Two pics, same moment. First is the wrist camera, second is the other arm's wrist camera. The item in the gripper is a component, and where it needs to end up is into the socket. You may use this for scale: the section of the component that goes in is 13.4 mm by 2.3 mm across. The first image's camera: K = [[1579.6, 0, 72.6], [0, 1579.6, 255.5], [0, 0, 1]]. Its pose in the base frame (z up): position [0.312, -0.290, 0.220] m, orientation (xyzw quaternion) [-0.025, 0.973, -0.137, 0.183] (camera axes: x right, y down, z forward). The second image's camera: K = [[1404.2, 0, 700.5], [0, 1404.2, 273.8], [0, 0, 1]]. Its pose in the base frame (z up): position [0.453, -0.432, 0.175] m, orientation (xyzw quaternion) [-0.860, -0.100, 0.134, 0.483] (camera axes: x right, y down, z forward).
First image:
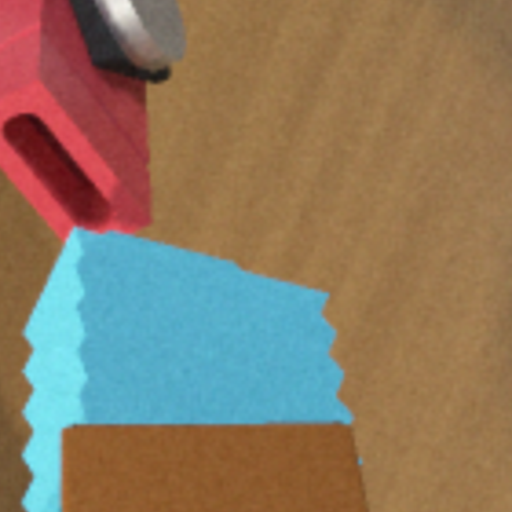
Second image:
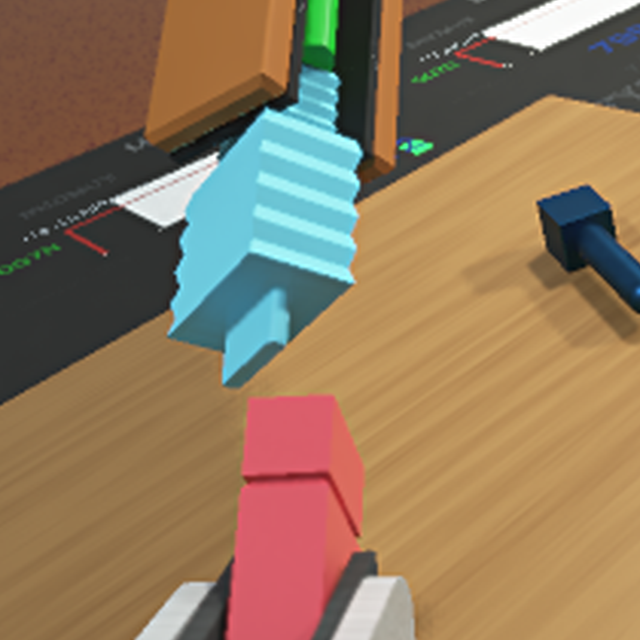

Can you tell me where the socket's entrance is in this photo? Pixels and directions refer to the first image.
(59, 173)

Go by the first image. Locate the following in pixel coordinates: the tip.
(169, 255)

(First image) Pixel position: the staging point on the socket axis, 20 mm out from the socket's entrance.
(56, 320)

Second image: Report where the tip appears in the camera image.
(253, 366)

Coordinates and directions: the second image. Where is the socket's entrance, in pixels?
(309, 434)

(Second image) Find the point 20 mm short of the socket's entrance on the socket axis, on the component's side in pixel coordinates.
(320, 271)

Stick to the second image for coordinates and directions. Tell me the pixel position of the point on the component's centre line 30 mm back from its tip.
(274, 153)

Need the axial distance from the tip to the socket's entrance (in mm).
11.2 mm

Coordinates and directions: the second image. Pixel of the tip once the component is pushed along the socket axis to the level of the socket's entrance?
(245, 458)

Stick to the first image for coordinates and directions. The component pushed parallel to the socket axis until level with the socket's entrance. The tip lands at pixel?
(164, 176)

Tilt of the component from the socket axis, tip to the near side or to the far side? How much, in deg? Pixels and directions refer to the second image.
Near side, 2°

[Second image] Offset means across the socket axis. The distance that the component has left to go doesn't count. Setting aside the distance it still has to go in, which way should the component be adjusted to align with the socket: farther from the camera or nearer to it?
Nearer

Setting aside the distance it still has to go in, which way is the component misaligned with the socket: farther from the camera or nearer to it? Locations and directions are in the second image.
Farther

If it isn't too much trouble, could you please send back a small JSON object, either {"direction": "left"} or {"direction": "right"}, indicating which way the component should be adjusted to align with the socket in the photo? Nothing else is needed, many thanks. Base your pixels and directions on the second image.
{"direction": "right"}

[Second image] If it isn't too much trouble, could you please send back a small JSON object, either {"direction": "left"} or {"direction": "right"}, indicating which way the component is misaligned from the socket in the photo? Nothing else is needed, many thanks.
{"direction": "left"}

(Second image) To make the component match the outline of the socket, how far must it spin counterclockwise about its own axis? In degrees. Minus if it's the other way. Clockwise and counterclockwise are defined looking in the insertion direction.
-37

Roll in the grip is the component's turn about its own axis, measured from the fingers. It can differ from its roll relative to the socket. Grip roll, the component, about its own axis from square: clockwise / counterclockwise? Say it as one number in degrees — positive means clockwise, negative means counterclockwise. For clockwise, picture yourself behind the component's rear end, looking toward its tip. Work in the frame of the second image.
19

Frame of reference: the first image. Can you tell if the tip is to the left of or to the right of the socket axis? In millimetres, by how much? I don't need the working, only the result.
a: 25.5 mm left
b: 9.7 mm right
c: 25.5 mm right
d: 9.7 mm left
b

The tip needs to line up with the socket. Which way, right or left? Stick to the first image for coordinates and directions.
Left
